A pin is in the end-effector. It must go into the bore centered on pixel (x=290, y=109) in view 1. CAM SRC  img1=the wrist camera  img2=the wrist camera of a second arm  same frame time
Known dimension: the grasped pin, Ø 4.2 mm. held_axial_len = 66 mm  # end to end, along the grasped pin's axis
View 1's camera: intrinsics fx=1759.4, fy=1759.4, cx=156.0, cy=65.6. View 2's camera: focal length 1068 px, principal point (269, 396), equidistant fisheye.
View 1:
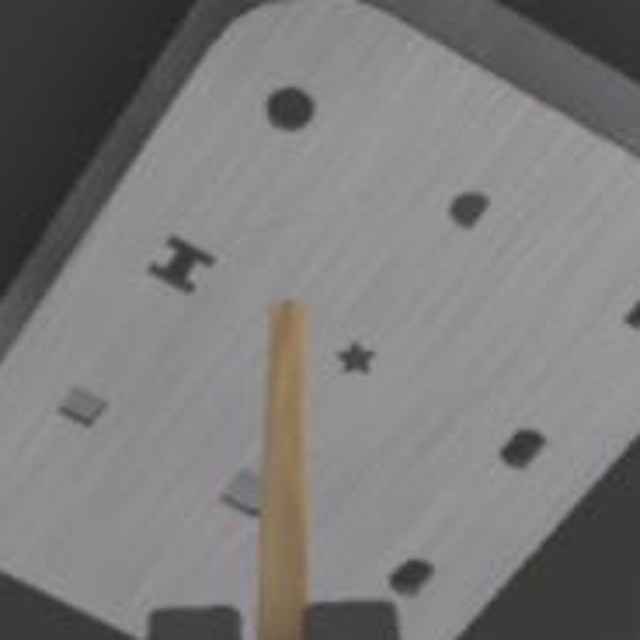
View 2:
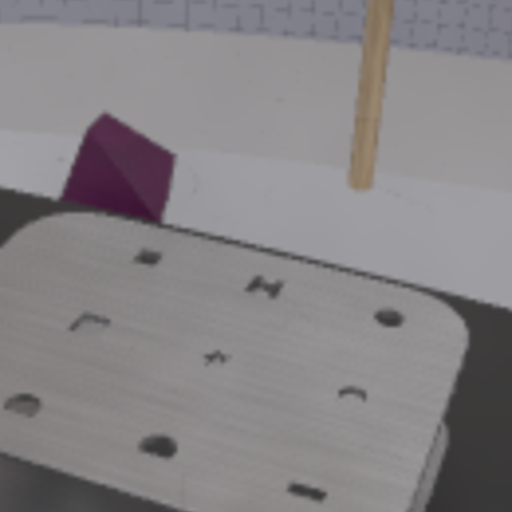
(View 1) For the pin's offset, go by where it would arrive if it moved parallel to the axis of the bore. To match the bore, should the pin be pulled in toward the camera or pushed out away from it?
Pulled in
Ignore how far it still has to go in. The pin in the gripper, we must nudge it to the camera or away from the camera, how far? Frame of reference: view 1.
To the camera, 9.0 mm.
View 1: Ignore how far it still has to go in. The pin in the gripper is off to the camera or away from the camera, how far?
Away from the camera, 9.0 mm.
